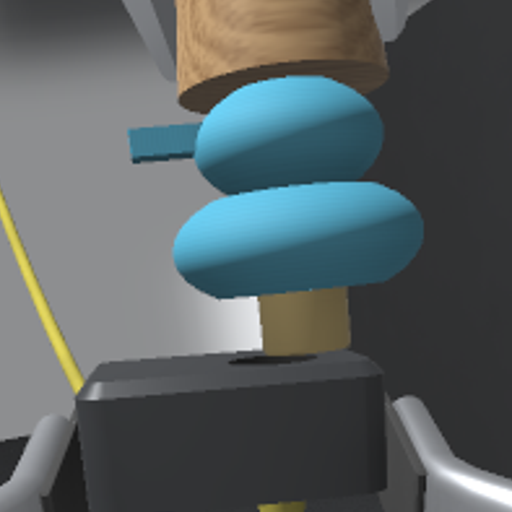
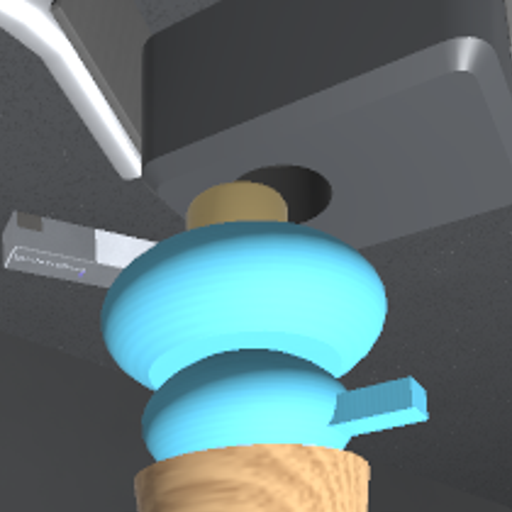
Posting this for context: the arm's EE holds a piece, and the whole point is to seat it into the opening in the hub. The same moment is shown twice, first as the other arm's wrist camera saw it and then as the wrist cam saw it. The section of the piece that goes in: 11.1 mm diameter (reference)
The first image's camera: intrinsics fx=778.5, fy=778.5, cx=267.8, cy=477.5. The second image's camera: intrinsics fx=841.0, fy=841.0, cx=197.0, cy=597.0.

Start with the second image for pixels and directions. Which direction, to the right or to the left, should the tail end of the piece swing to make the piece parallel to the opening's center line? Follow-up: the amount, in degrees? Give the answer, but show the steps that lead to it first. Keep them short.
Leading end at [236, 210]
30 mm back along its center line: [250, 477]
If it were straight, that would be at [237, 477]
The difference has a component of 12.4 px to the right
At about 9.48 px/mm, that's 12.4 / 9.48 = 1.3 mm
Its tail end leans asin(1.3 / 30) = 2° that way, so its leading end points to the left
Answer: left, 2 deg

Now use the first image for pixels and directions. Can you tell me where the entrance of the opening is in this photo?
[272, 359]

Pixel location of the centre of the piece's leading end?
[307, 350]

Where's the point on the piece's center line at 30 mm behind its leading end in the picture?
[282, 92]

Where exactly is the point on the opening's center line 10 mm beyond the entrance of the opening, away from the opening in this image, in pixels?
[267, 279]

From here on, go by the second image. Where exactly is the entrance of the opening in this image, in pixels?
[278, 198]

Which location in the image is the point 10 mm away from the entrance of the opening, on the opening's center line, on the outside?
[279, 285]

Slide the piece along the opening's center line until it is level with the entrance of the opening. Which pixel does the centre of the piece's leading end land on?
[236, 202]

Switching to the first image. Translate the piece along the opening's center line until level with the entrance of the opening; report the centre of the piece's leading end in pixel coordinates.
[307, 358]

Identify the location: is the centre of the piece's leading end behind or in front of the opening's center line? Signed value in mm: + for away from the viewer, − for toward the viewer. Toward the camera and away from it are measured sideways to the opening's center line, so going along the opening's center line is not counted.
-1.1

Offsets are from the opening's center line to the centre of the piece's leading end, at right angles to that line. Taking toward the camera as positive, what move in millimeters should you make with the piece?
-1.1 mm
